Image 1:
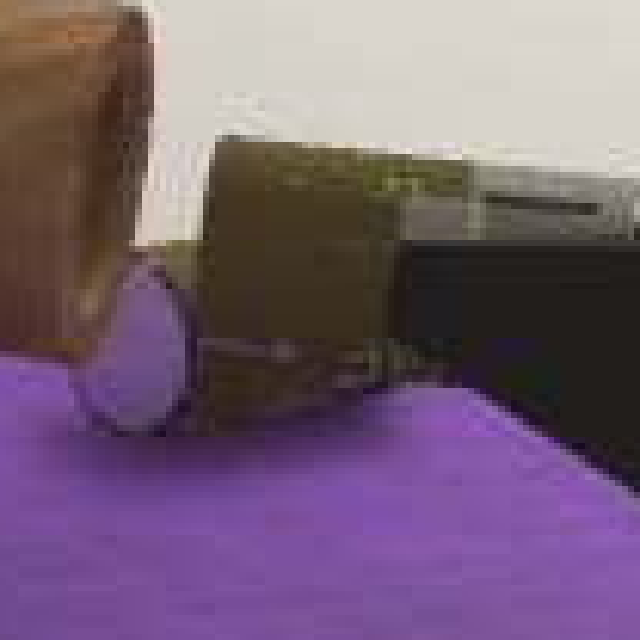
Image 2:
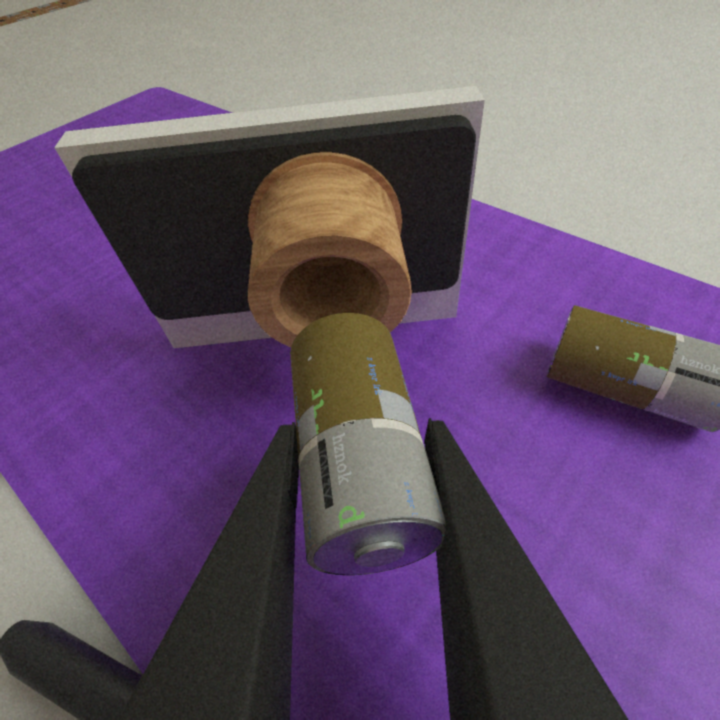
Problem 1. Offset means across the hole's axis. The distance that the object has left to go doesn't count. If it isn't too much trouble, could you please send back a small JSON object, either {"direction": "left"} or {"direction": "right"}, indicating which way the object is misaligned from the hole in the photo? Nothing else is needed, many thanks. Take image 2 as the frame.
{"direction": "right"}
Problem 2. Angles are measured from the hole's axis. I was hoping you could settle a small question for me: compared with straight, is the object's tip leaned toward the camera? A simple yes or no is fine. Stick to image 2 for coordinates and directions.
No
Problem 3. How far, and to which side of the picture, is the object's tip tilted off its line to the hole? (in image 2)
4° to the left
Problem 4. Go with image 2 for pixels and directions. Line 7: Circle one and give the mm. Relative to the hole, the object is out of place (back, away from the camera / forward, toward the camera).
Back, away from the camera, 5 mm
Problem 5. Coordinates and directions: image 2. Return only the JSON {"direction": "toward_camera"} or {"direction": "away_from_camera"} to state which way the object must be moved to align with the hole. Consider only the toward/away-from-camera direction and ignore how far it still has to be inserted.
{"direction": "toward_camera"}
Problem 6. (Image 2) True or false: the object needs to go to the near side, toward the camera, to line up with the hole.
True
